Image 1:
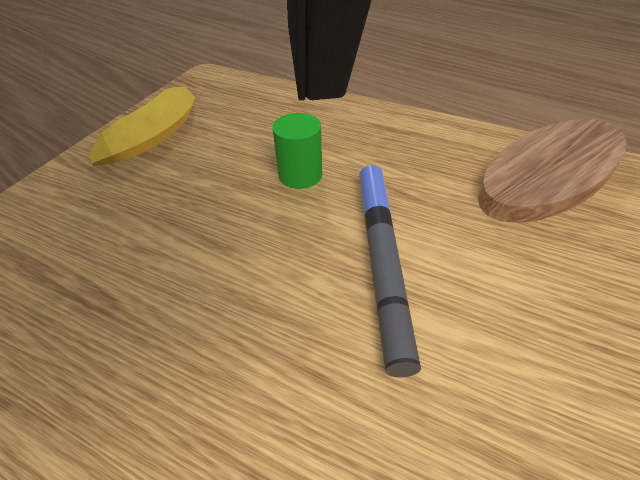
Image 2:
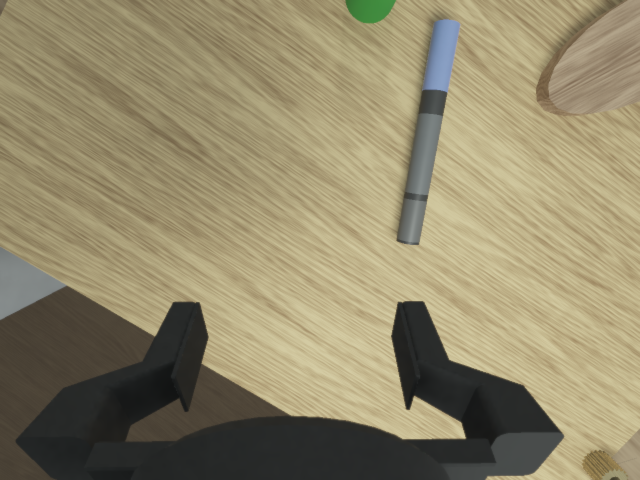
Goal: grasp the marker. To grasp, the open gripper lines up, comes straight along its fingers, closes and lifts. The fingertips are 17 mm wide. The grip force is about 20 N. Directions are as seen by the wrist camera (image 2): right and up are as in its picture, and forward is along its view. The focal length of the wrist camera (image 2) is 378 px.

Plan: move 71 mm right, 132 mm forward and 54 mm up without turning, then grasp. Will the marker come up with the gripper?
Yes

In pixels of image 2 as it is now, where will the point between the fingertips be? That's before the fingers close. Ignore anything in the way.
(413, 200)

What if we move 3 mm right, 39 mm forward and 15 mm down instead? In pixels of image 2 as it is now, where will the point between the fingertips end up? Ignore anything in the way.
(311, 335)

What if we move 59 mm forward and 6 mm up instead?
(306, 282)

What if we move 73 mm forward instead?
(307, 290)

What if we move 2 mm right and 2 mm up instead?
(305, 312)

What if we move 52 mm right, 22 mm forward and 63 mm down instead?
(434, 467)

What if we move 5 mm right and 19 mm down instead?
(315, 377)

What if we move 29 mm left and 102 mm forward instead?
(259, 284)

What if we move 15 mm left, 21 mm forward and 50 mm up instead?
(264, 179)
